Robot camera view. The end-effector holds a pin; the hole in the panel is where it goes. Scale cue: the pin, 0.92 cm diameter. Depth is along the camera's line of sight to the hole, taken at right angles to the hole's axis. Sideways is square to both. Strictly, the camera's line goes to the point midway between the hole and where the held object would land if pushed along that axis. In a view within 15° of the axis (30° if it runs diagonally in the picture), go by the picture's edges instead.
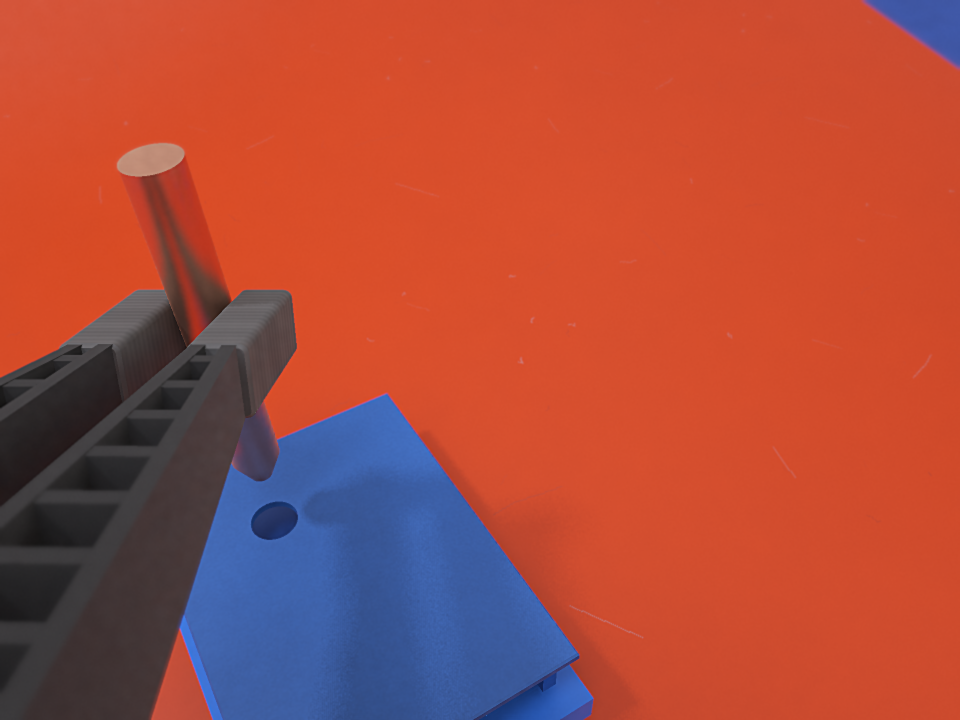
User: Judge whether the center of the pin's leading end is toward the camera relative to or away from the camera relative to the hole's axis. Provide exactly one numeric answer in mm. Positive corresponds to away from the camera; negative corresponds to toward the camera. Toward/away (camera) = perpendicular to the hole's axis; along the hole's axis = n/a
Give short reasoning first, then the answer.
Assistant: Tip at [261, 473], hole at [274, 520]
Gap along the axis ≈ 13.5 mm
Pushed straight in, it lands at [274, 515]
Its miss has a component of 4.5 px away from the camera
Scale that way ≈ 3.82 px/mm
Offset = 4.5 / 3.82 = 1.2 mm
Answer: +1.2
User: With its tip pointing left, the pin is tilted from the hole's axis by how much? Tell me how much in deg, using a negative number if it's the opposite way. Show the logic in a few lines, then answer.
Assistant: Tip at [261, 473]
50 mm back along its center line: [188, 264]
If it were straight, that would be at [196, 264]
The difference has a component of 8.4 px left
At about 6.81 px/mm, that's 8.4 / 6.81 = 1.2 mm
Its back end leans asin(1.2 / 50) = 1° that way, so its tip points right
Answer: -1
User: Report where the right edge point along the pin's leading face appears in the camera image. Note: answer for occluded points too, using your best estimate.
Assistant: [272, 469]
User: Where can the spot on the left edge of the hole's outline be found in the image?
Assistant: [251, 528]
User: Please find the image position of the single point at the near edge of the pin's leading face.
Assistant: [264, 480]
